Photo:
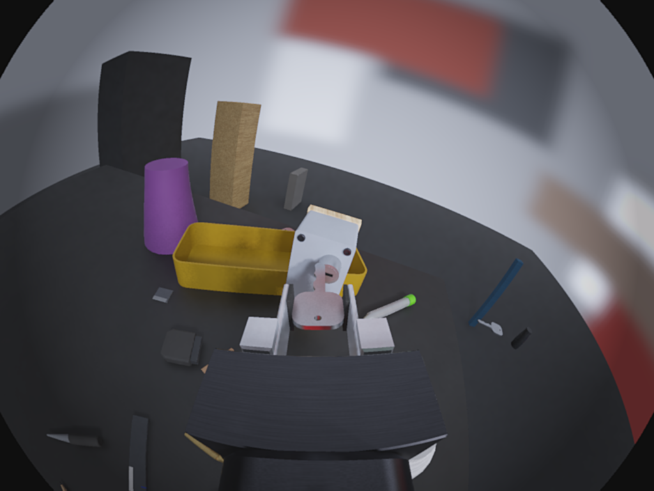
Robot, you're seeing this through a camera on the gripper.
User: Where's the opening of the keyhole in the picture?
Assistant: x=327, y=274
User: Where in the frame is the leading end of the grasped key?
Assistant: x=319, y=264
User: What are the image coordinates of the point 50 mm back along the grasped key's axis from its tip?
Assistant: x=318, y=312
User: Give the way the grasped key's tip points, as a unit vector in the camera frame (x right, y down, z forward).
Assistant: [-0.02, -0.46, 0.89]
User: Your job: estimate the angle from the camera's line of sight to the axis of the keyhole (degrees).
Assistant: 38.9 deg
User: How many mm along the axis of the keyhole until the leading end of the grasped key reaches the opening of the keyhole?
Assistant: 0.5 mm
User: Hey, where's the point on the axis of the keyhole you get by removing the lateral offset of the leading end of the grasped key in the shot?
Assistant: x=327, y=274
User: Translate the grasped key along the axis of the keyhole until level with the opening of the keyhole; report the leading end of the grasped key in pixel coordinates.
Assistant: x=319, y=263
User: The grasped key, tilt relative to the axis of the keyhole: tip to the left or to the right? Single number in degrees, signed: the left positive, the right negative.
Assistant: 9.9
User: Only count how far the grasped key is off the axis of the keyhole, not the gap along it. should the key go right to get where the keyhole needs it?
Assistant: yes
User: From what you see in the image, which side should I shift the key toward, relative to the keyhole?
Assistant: The right
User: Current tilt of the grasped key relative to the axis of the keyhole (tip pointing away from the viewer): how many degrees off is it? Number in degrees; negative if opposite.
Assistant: 6.3
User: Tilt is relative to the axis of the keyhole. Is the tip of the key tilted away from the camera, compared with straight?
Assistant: Yes
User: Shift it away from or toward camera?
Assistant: Away
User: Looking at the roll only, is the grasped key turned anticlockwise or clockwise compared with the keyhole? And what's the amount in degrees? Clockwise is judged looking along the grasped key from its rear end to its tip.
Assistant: Unclear from this view: probably between 4.0 deg clockwise and 24.0 deg anticlockwise. A closer look or another angle would help.
